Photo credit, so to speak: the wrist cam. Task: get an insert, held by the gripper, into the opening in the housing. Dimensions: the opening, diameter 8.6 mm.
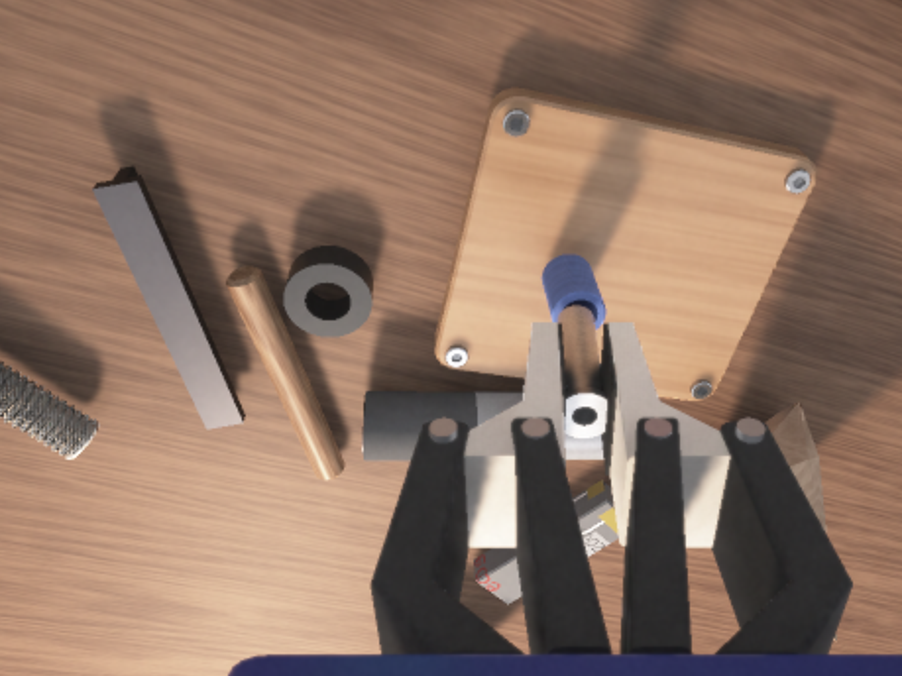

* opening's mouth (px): (579, 315)
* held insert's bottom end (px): (575, 321)
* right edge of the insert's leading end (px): (593, 316)
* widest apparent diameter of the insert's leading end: 37 px
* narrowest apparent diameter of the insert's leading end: 30 px
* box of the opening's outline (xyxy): [560, 299, 597, 331]
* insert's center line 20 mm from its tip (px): (580, 376)
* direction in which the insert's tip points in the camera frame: [0.00, -0.57, 0.82]
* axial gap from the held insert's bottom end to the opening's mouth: 2.3 mm
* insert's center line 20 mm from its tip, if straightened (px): (591, 375)
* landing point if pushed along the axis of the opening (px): (573, 315)
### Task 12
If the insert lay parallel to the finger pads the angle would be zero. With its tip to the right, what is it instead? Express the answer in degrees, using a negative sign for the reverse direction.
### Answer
0
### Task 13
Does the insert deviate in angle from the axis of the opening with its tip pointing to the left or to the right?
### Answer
right
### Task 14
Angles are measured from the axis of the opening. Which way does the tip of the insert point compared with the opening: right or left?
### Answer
Right
